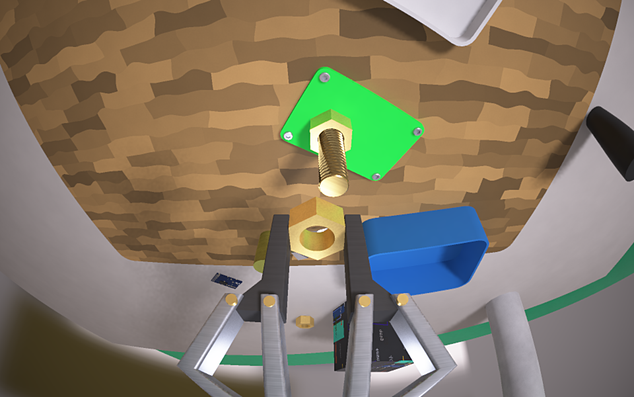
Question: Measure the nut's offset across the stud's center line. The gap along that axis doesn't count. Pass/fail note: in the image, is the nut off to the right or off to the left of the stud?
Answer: Off to the left
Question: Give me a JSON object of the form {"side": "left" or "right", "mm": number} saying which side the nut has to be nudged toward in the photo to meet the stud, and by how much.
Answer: {"side": "right", "mm": 9.3}
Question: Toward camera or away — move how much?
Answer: 9.3 mm toward the camera.
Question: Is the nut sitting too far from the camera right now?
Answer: Yes
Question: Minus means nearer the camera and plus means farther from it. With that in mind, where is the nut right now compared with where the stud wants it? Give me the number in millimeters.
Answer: +9.3 mm
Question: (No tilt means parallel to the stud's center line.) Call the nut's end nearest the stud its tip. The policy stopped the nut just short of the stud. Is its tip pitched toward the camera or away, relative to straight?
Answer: Its tip is pitched away from the camera.
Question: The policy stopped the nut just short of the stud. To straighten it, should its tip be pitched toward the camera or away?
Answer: Its tip should be pitched toward the camera.
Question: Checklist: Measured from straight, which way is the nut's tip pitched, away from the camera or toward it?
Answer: The tip is pitched 10° away from the camera.
